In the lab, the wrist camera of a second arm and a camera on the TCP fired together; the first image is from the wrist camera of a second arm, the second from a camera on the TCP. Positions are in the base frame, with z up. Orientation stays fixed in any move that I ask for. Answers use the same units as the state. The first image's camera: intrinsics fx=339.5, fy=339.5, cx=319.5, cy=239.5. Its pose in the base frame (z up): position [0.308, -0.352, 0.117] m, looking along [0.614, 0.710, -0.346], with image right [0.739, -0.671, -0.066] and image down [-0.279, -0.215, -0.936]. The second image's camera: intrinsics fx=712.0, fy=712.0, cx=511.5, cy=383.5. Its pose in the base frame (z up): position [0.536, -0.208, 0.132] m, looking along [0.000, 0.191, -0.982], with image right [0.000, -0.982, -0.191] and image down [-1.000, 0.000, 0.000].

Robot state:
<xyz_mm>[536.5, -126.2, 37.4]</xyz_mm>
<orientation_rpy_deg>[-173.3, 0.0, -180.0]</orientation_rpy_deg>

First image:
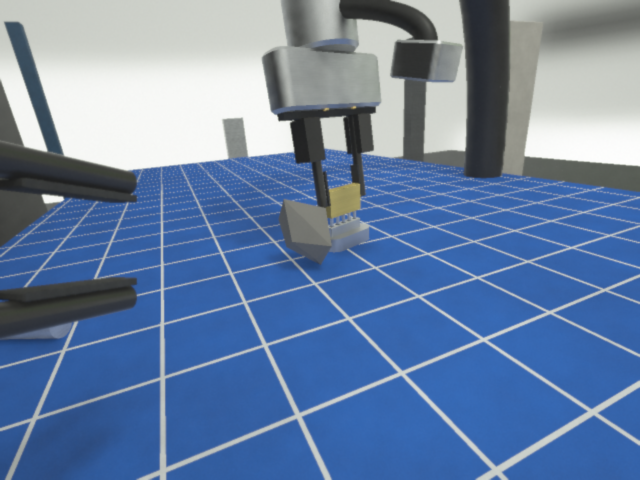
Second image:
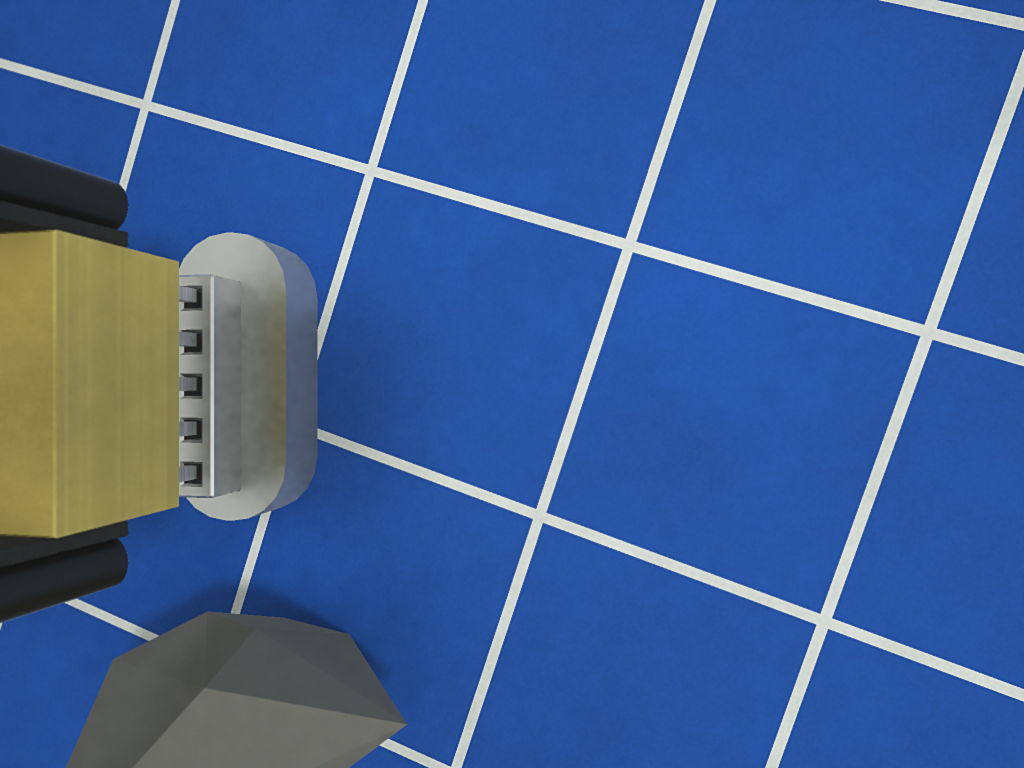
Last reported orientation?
[-173.3, 0.0, -180.0]

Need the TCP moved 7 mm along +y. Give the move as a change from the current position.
[0.0, 7.0, 0.0]
